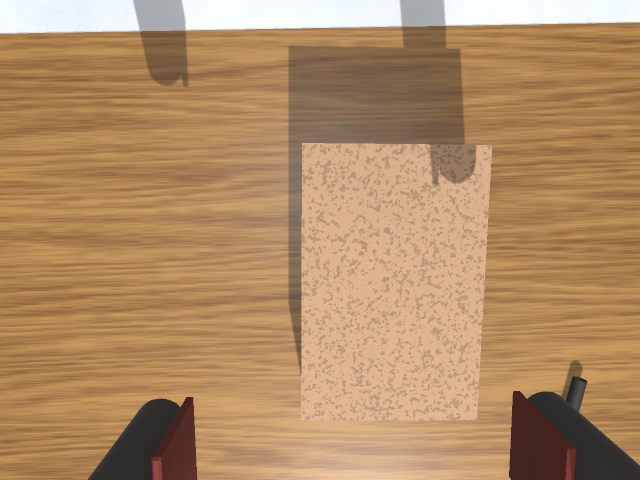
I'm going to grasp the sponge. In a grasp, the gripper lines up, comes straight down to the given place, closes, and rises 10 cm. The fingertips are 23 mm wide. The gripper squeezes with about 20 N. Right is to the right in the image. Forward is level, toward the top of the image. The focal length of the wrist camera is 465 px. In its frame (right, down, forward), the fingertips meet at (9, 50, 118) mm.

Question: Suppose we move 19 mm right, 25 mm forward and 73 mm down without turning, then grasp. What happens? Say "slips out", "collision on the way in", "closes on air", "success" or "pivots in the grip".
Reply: success

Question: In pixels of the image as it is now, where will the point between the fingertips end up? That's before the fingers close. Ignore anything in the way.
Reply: (384, 278)

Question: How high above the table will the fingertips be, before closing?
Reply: 9 mm
